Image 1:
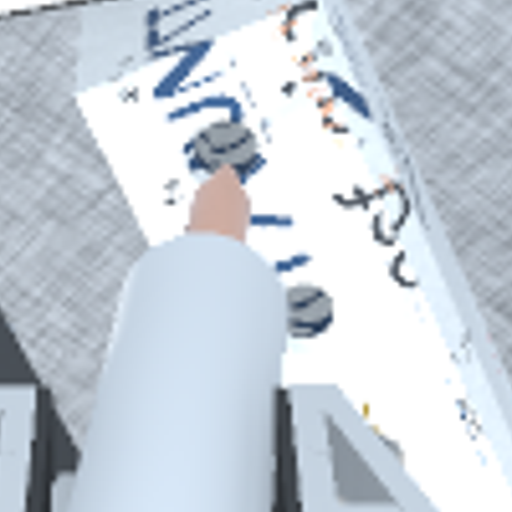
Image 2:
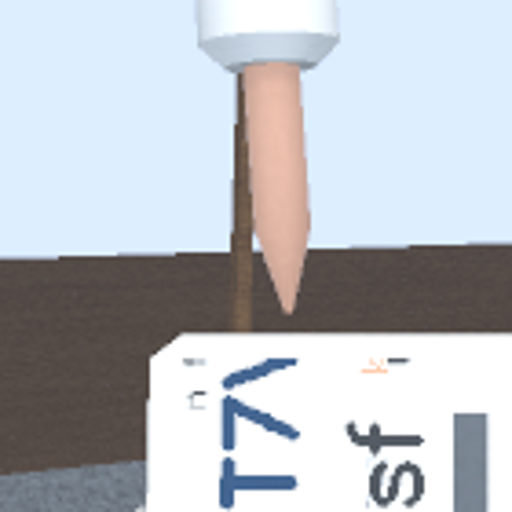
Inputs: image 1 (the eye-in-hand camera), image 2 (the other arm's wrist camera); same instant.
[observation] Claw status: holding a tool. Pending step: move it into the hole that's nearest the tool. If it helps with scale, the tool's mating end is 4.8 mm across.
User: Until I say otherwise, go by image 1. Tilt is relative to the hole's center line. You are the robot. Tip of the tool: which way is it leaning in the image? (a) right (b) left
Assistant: a
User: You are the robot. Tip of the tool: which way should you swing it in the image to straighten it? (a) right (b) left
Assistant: b
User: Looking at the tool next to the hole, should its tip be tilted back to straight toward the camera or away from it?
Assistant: Its tip should be tilted back toward the camera.
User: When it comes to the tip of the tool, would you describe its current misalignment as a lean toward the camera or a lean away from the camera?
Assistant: Away
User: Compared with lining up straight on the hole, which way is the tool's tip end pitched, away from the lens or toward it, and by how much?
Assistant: Away from the lens, 2°
